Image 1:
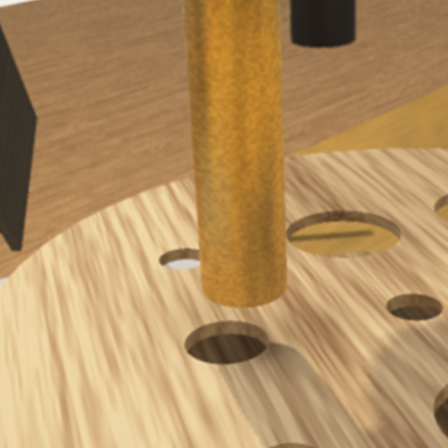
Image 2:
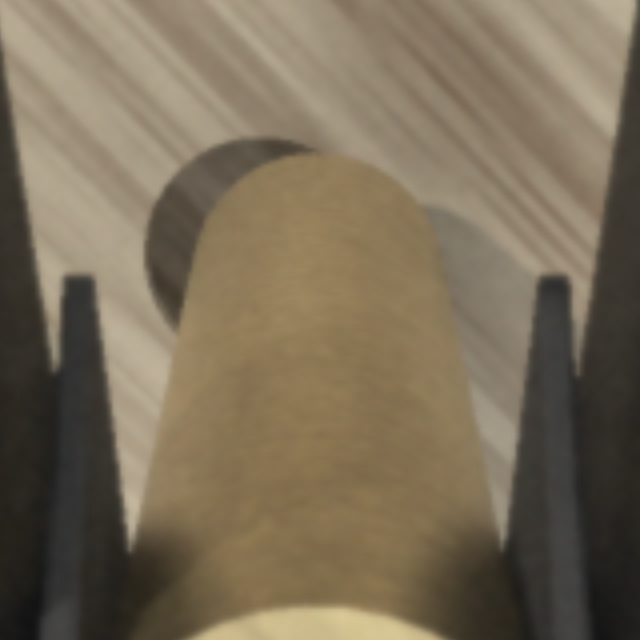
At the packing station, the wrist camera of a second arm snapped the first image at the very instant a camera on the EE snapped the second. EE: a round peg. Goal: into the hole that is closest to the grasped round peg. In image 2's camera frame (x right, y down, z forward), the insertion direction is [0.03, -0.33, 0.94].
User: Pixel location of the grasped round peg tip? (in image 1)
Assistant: [244, 285]
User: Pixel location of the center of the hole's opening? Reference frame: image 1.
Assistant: [226, 341]
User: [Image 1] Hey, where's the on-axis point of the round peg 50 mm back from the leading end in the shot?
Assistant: [235, 90]
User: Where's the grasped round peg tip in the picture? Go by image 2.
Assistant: [317, 279]
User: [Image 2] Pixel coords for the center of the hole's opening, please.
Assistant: [262, 257]
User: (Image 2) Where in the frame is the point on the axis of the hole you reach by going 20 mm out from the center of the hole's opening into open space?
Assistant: [250, 298]
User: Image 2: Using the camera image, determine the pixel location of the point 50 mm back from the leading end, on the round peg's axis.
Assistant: [317, 448]
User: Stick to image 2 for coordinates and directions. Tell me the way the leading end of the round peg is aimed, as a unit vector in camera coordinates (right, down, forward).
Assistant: [0.00, -0.37, 0.93]
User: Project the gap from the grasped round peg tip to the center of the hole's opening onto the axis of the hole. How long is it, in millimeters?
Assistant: 16.5 mm
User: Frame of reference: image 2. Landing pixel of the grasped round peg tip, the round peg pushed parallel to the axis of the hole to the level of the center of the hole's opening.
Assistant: [323, 246]
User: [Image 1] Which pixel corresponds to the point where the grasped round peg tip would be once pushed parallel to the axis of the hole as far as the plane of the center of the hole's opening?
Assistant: [247, 344]
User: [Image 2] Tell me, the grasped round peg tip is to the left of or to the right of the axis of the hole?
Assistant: Right
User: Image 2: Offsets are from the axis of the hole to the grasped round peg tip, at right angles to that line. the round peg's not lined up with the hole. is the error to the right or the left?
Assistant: to the right
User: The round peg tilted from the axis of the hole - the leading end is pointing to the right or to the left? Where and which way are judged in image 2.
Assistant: Left
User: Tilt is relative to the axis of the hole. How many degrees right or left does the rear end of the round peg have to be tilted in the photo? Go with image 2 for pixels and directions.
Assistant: 2° left.
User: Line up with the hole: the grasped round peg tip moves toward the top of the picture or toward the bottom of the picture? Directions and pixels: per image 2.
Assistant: Down
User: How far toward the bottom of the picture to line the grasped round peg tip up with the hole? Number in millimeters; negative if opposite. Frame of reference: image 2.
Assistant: 1.0
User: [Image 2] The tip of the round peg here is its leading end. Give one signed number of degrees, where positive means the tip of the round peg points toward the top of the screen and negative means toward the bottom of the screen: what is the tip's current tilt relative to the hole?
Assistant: 2
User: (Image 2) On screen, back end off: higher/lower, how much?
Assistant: Lower, 2°
